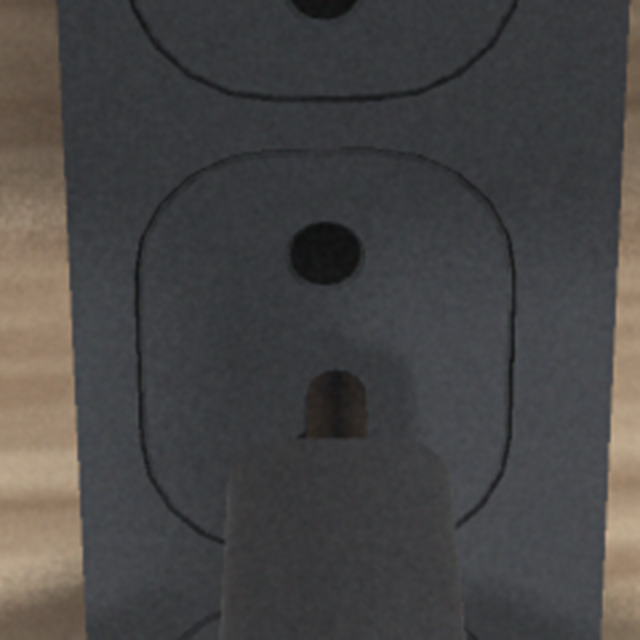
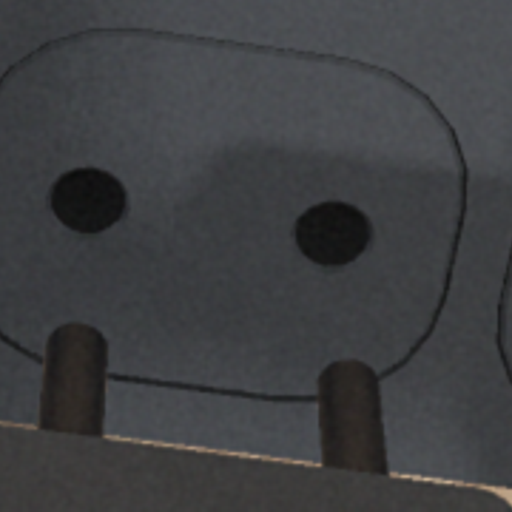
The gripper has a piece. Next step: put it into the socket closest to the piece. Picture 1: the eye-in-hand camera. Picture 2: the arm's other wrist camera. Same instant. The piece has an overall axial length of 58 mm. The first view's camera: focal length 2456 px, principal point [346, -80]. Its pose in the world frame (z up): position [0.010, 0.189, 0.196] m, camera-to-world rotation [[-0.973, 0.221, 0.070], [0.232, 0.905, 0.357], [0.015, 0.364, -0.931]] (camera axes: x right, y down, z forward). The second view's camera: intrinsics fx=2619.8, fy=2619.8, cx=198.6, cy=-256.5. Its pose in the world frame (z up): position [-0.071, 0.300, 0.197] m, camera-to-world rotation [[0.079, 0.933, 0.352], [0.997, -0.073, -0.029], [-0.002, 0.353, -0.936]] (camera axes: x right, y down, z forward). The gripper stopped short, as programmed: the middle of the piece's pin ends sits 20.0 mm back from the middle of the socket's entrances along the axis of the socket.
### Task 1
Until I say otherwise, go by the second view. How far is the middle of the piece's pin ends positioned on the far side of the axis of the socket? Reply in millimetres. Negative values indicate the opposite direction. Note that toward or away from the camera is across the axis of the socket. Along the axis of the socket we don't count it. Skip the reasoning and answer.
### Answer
-1
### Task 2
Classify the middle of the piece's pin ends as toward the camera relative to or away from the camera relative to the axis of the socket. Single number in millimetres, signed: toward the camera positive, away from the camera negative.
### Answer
+1
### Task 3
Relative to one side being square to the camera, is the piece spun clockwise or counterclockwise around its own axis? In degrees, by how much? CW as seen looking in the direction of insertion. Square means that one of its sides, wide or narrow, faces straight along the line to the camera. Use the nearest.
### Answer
clockwise, 9°
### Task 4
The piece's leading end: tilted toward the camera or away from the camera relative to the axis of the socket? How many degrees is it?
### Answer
0°
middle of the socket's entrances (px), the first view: [325, 359]
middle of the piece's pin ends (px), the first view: [336, 502]
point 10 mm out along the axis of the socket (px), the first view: [326, 427]
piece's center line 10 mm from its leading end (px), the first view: [337, 585]
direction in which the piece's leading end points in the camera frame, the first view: [-0.01, -0.36, 0.93]
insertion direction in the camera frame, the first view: [-0.02, -0.36, 0.93]
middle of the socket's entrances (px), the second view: [210, 220]
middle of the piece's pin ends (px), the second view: [212, 363]
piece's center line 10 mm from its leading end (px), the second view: [213, 450]
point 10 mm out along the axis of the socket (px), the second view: [210, 292]
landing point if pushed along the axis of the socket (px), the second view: [211, 213]
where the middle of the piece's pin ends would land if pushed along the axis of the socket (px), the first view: [333, 359]
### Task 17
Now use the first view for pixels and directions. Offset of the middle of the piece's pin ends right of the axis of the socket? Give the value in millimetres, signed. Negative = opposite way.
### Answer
+1
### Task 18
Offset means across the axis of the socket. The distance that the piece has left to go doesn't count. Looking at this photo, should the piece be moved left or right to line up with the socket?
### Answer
It should be moved left.
